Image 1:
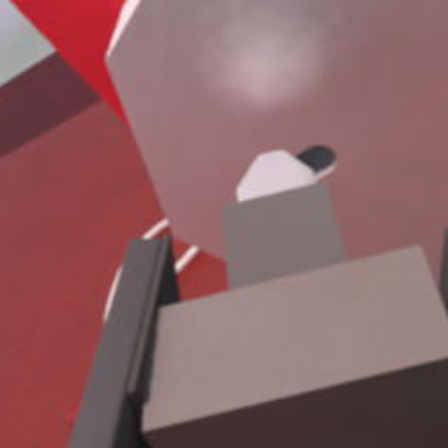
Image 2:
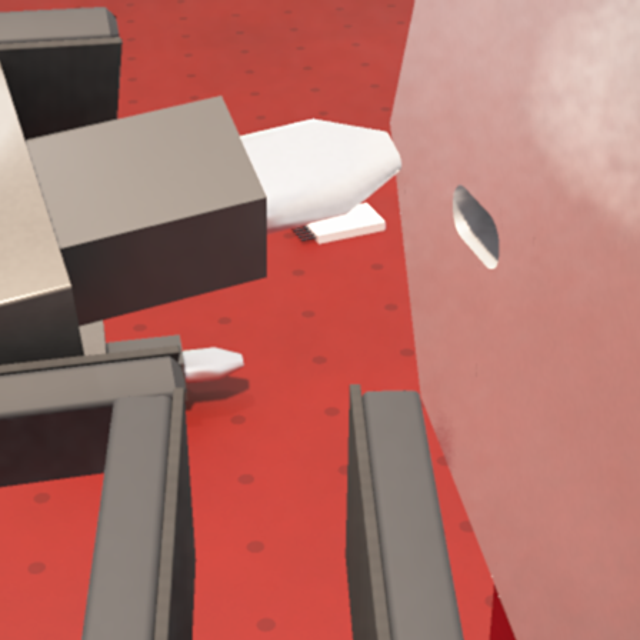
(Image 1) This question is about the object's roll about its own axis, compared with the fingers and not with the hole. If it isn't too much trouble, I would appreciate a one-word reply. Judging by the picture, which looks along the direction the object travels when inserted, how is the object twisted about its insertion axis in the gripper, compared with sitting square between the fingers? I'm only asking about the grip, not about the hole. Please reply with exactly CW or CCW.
CCW

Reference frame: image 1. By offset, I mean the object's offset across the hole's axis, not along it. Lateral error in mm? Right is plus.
-5.3 mm

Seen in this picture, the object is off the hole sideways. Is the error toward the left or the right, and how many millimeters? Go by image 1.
Toward the left, 5.3 mm

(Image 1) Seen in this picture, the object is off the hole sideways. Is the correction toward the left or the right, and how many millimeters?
Toward the right, 5.3 mm

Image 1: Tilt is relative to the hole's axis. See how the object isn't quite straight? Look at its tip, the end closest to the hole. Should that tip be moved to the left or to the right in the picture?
Right

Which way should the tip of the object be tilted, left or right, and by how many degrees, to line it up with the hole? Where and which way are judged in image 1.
Right, 4 degrees

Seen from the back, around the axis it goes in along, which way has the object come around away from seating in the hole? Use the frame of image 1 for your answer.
Clockwise

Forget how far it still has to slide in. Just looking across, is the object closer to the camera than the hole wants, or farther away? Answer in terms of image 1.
closer

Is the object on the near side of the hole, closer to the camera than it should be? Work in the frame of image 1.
Yes

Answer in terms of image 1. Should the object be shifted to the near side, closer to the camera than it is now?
No

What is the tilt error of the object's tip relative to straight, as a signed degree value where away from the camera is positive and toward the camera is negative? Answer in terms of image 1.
-3°

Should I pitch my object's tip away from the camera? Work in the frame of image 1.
Yes.

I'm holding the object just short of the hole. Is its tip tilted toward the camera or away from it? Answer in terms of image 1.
Toward the camera.
